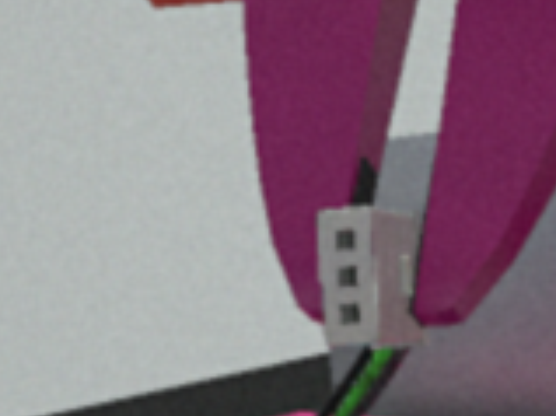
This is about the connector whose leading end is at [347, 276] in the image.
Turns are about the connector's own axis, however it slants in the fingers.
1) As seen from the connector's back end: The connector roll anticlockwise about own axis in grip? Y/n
no

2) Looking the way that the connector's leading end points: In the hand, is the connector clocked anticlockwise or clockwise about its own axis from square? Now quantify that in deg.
5 degrees clockwise

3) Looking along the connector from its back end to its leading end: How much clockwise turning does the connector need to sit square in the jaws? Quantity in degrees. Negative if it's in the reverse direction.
-5
